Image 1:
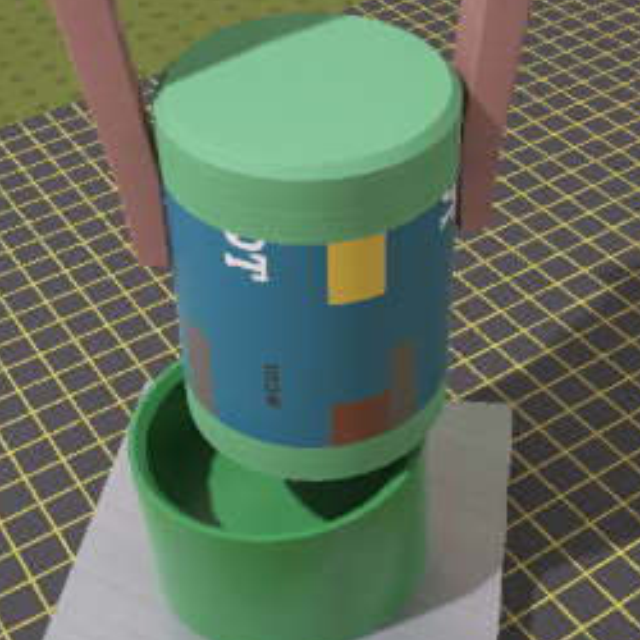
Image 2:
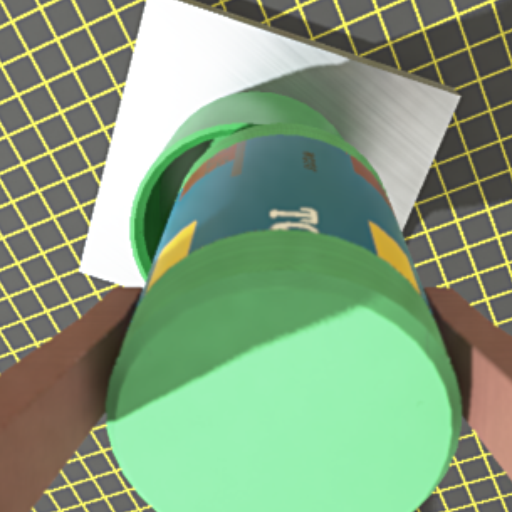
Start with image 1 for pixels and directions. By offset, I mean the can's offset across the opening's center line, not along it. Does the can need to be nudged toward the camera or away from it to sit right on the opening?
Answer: Toward it

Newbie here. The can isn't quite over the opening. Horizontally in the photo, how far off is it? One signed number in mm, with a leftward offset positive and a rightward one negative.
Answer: -9 mm

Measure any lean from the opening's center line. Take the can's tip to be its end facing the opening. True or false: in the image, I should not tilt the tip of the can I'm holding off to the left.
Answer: True

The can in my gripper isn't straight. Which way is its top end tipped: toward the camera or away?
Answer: Toward the camera.

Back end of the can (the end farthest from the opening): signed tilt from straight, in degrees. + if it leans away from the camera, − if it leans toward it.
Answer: -2°

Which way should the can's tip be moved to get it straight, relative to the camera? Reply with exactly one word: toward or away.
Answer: toward
